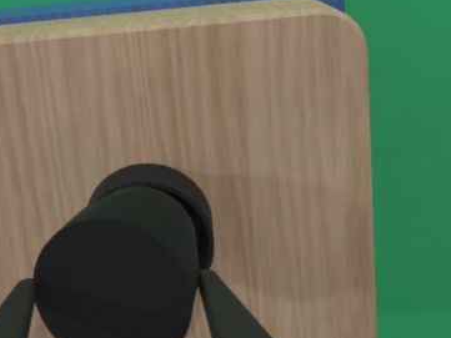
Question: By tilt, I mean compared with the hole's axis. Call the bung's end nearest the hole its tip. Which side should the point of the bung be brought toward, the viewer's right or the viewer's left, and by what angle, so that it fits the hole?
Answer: The viewer's left, 10.1°
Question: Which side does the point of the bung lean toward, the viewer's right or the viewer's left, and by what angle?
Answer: The viewer's right, 10.1°
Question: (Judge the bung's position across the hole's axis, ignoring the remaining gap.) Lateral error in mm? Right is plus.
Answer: -0.8 mm
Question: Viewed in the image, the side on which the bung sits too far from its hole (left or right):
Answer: Left
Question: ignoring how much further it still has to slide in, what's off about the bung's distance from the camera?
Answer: it's too close
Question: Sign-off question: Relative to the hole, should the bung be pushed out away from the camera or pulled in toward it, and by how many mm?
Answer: Out away from the camera, 4.7 mm
